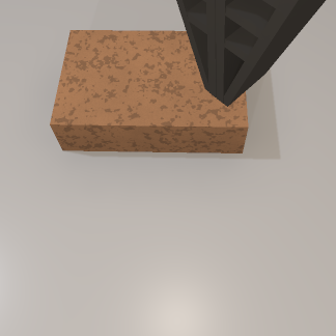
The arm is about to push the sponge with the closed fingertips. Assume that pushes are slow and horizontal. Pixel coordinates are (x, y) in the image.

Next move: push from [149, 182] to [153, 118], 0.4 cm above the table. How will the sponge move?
It slides along with almost no turn.
